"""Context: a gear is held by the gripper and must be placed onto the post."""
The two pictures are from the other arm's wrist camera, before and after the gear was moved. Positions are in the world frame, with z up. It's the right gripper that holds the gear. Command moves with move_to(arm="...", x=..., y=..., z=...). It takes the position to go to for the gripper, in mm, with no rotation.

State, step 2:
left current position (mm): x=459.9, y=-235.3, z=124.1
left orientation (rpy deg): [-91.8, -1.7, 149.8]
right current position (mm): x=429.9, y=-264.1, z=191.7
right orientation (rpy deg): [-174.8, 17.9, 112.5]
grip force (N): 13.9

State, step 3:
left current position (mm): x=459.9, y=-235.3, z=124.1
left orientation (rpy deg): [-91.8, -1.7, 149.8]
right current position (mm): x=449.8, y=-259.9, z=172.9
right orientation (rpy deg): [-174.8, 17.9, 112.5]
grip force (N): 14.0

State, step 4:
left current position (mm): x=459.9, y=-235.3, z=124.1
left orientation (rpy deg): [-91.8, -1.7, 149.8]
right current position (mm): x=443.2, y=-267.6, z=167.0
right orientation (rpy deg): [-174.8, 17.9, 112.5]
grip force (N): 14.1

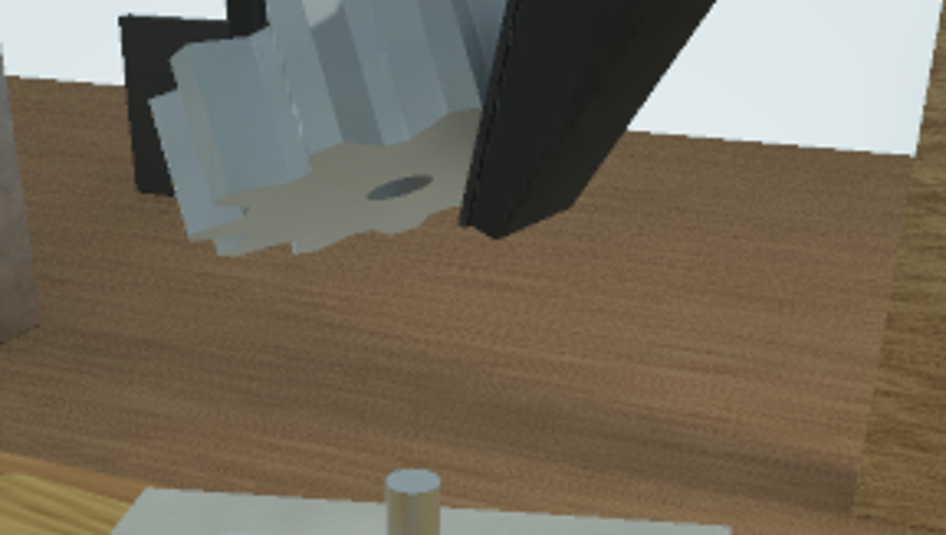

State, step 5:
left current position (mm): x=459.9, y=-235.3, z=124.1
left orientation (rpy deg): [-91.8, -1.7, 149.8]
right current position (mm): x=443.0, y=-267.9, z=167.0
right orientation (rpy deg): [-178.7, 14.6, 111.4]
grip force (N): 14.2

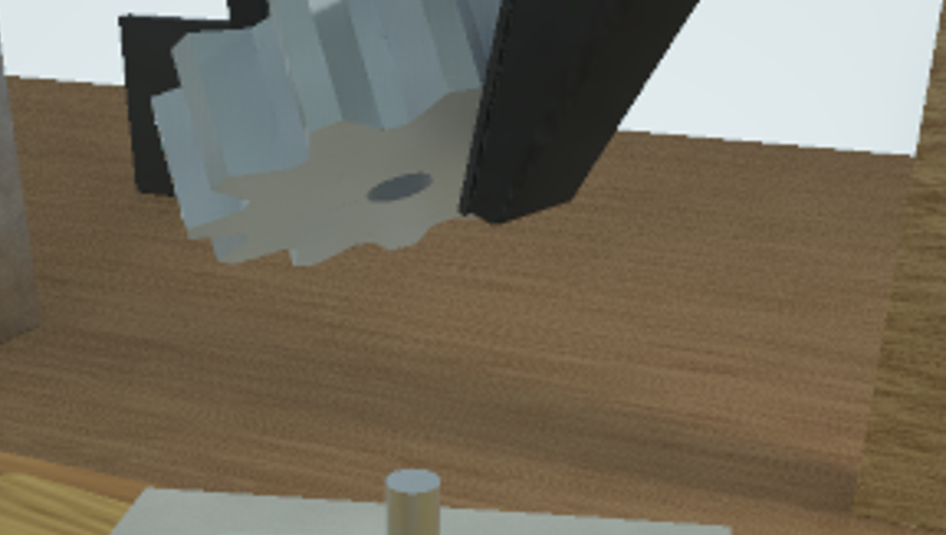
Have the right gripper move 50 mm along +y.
move_to(arm="right", x=443.0, y=-217.9, z=167.0)
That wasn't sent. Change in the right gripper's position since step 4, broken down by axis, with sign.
x=-0.2, y=-0.3, z=0.0
